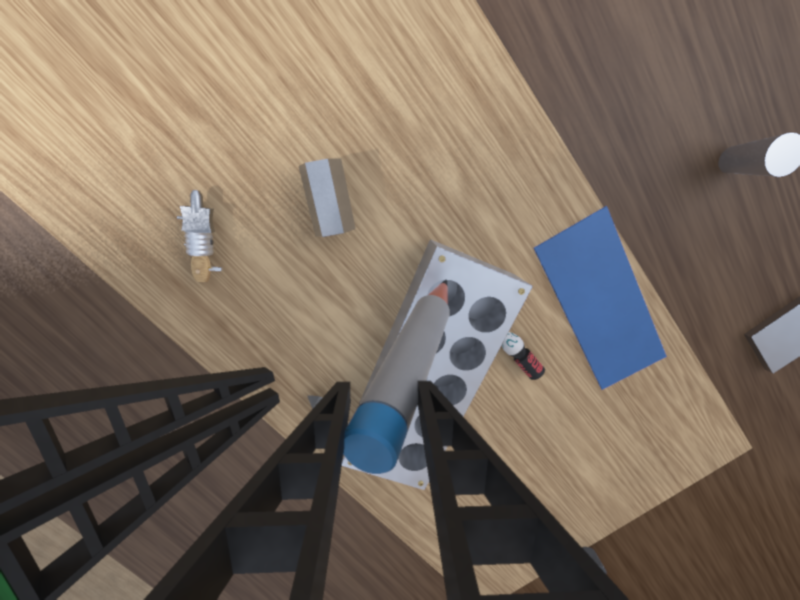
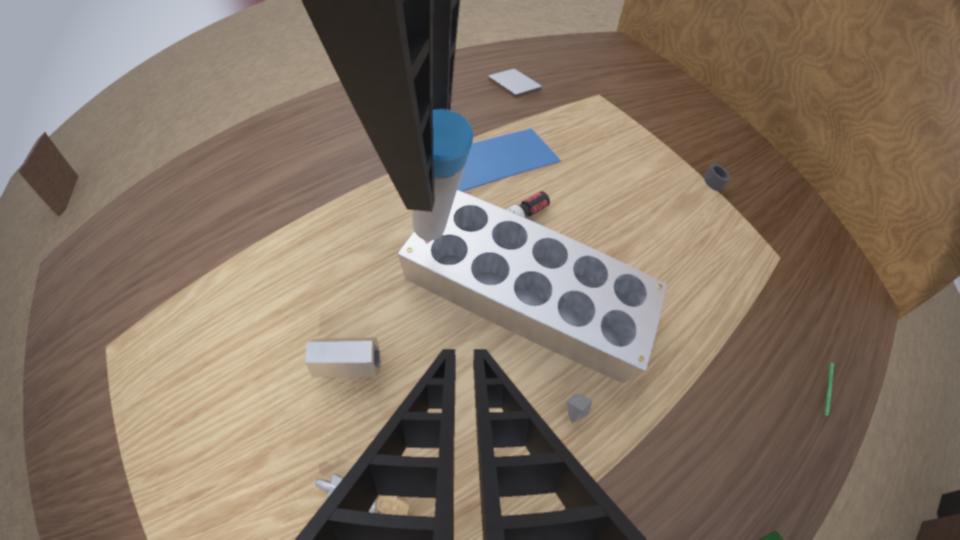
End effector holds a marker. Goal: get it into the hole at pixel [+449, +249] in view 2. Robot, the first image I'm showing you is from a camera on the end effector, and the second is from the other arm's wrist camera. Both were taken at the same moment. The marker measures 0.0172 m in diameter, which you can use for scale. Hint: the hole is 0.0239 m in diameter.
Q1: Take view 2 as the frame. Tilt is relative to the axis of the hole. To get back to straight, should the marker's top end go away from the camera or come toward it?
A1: Away
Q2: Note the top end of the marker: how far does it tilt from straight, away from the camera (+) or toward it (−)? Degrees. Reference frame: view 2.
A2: -21.2°
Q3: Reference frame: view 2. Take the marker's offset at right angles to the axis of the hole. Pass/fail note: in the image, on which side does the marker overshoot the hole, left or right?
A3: Left
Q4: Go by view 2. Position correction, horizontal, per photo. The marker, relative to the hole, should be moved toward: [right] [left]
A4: Right
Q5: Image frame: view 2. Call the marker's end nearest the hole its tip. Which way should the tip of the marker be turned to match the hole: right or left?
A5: Right
